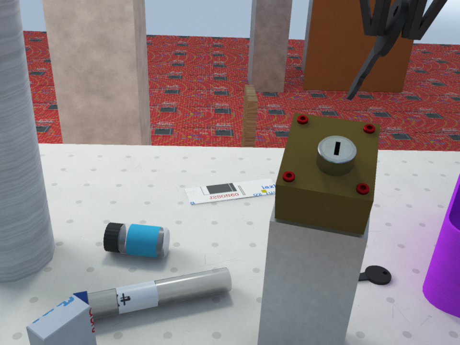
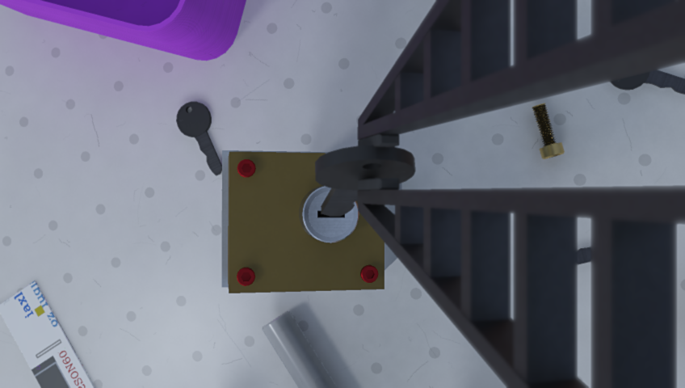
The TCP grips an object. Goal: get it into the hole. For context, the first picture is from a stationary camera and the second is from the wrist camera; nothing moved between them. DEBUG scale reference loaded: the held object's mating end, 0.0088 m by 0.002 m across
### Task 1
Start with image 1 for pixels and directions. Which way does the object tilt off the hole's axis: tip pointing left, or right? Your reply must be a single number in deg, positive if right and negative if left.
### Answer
-16

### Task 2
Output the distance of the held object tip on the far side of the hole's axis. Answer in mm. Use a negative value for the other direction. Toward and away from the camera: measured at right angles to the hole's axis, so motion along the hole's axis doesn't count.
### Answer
3.9

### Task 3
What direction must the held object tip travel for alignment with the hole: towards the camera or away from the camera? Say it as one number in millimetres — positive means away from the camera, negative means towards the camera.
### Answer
-3.9

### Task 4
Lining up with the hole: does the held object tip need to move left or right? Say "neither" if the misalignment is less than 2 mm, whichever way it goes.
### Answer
neither

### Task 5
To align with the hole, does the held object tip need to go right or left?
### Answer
left

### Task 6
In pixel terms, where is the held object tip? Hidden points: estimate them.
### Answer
(349, 97)

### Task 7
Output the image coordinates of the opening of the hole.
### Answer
(337, 148)

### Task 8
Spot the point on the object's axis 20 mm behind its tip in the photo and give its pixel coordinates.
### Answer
(369, 63)

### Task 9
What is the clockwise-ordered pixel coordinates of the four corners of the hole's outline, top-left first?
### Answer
(335, 141), (340, 142), (338, 155), (333, 154)

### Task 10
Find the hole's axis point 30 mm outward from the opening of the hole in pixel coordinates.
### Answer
(345, 101)

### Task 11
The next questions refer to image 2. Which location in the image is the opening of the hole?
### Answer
(331, 214)

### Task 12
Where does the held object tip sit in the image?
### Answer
(335, 212)

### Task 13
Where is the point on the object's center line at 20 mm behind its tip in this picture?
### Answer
(349, 192)

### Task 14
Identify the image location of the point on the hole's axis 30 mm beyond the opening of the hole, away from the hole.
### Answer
(350, 217)

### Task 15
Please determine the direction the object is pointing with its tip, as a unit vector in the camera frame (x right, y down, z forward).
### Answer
[-0.19, 0.28, 0.94]

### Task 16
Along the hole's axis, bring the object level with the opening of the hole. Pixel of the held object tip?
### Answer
(319, 209)

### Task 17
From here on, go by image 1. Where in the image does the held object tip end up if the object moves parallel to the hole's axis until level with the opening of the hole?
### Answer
(341, 143)

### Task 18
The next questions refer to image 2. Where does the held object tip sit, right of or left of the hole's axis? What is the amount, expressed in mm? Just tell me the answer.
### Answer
3.9 mm left

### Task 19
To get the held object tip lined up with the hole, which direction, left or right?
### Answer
right
